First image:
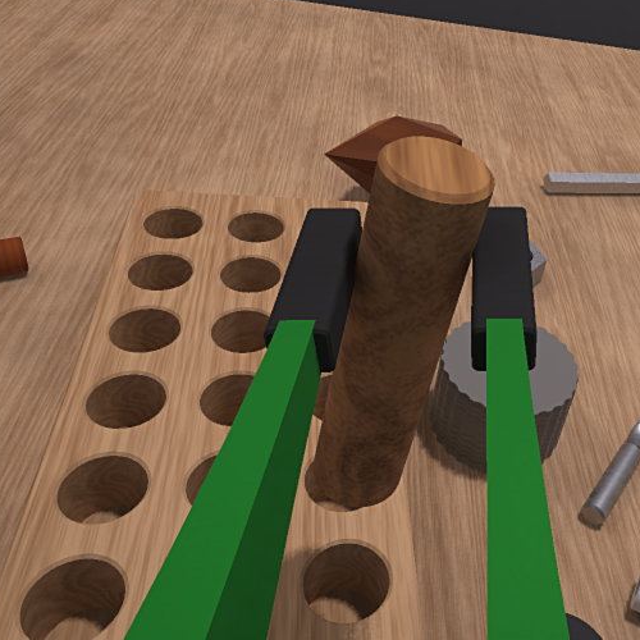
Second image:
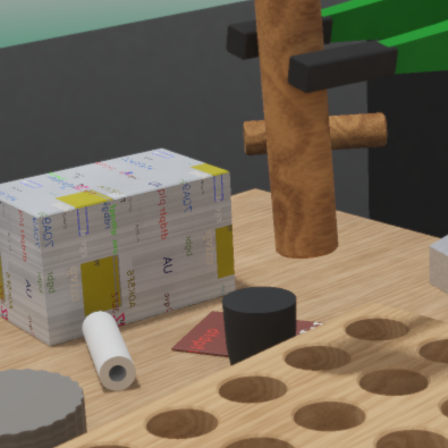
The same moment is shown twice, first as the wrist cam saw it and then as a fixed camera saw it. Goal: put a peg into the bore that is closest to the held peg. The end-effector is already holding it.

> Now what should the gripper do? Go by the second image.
Tilt the peg's top 3 degrees to the right and 4 degrees toward the viewer, pivoting on its leading end. Move the peg 2.3 mm to the right and 3.1 mm away from the viewer. Then push it straight in.
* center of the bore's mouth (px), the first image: [347, 579]
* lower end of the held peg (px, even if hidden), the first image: [356, 472]
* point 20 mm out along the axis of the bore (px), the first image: [353, 531]
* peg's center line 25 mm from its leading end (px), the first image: [376, 396]
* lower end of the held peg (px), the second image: [307, 251]
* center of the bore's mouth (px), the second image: [317, 356]
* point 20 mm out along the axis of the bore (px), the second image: [315, 297]
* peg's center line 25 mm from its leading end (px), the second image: [301, 172]
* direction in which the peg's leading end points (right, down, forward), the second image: [0.09, 0.96, 0.25]
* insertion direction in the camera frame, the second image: [0.05, 0.95, 0.32]
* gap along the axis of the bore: 36.7 mm
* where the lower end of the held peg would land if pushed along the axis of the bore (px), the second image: [310, 360]
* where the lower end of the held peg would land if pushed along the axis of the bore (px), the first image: [345, 565]

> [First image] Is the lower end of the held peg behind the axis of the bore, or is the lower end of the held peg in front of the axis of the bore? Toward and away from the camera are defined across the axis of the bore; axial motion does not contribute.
behind

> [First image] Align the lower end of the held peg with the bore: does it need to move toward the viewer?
yes

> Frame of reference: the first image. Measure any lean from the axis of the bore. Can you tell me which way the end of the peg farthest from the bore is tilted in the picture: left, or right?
Right

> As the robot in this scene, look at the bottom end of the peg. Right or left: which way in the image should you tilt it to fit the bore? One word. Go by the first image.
right
